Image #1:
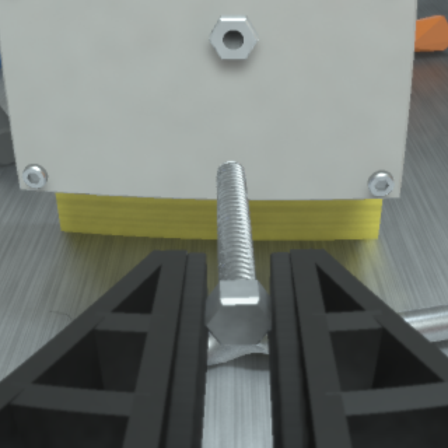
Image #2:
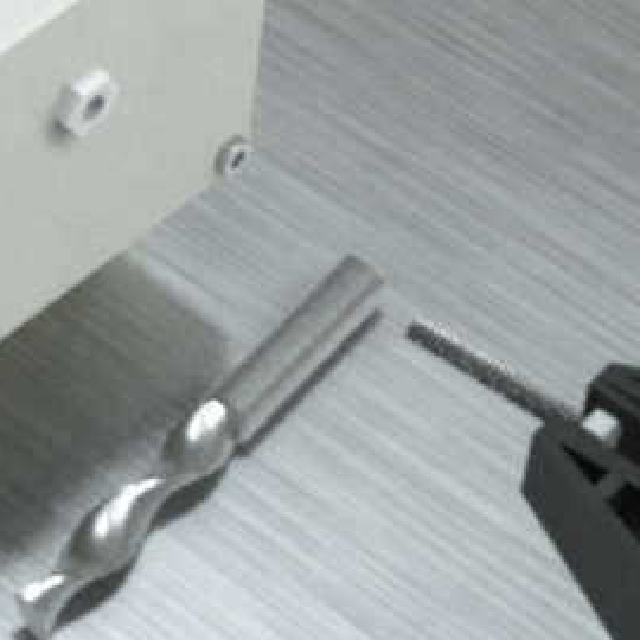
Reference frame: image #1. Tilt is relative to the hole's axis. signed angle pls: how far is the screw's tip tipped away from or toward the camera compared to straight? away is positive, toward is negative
+2°

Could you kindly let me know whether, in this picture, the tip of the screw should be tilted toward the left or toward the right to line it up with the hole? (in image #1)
The tip should be tilted toward the right.

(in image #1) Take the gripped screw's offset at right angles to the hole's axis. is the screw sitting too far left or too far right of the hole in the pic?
too far right

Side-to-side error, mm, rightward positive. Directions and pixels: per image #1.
2.2 mm
